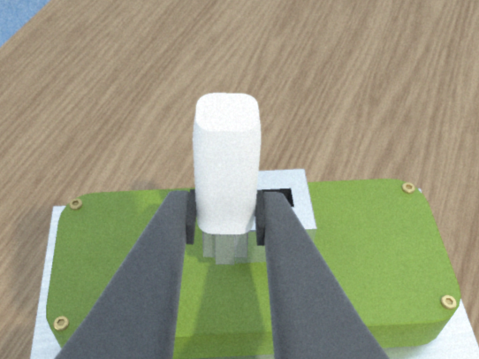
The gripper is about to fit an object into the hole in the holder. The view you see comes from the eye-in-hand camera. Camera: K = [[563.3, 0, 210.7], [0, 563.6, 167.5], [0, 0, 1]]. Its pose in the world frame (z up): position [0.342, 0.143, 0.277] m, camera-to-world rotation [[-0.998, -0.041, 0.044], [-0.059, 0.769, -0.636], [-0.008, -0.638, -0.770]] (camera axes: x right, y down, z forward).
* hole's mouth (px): [272, 198]
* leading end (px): [225, 247]
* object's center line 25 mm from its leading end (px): [226, 189]
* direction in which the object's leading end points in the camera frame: [0.01, 0.65, 0.76]
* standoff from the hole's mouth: 5 mm
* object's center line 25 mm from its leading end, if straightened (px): [226, 191]
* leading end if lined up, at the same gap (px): [273, 188]
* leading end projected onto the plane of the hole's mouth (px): [224, 256]
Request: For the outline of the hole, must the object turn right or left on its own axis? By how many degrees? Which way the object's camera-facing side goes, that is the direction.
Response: 4.8° right
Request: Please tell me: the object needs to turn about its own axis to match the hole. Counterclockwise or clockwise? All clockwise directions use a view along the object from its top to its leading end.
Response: counterclockwise
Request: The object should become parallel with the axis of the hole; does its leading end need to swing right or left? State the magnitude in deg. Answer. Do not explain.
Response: 0.3° left
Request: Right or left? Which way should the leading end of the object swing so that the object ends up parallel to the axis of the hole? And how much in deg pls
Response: 0.3° left
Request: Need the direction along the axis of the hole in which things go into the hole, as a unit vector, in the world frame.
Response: [0.00, 0.00, -1.00]
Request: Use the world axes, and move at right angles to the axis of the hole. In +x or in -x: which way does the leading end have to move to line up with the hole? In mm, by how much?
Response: 13 mm -x
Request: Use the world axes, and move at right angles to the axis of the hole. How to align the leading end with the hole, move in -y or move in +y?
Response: -y
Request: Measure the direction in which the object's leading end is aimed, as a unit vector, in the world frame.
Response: [0.00, 0.02, -1.00]
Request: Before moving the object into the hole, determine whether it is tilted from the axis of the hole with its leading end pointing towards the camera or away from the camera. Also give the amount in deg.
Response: 1.0° towards
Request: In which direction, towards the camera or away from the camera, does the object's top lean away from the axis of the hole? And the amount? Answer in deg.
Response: 1.0° away
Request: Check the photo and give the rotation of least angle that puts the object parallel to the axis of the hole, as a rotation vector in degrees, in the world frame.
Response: [-1, 0, 0]
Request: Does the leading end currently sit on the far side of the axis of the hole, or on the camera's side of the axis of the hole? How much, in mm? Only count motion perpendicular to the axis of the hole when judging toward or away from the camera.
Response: 22 mm to the camera's side
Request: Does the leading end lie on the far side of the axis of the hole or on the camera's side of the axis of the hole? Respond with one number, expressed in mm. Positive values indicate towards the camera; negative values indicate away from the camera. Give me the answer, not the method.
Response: +22
